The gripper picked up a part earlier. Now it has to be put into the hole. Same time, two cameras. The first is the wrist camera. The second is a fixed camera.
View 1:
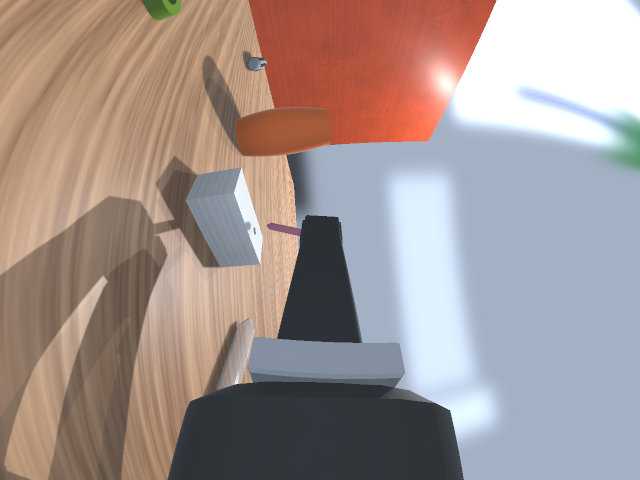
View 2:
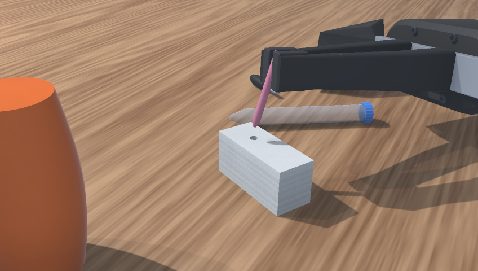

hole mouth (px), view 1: (254, 231)
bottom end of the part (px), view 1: (267, 225)
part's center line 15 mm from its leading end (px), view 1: (290, 230)
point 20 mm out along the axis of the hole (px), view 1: (286, 227)
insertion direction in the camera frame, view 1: [-1.00, 0.09, 0.02]
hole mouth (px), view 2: (253, 138)
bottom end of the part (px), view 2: (254, 127)
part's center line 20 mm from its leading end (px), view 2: (265, 93)
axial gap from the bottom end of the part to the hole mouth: 8.3 mm
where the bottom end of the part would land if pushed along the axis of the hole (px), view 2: (253, 140)
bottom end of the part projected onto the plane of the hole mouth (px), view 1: (254, 226)
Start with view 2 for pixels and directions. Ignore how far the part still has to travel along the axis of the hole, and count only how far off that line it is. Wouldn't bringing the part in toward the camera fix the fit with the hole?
No
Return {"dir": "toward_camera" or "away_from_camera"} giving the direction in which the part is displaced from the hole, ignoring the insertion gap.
{"dir": "toward_camera"}
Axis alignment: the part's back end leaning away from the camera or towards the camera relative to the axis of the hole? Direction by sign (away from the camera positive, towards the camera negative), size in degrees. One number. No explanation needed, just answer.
15
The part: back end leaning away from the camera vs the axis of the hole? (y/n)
yes
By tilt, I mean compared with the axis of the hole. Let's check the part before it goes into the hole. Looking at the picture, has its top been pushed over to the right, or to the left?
Right
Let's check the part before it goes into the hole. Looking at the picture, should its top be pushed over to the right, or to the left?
Left
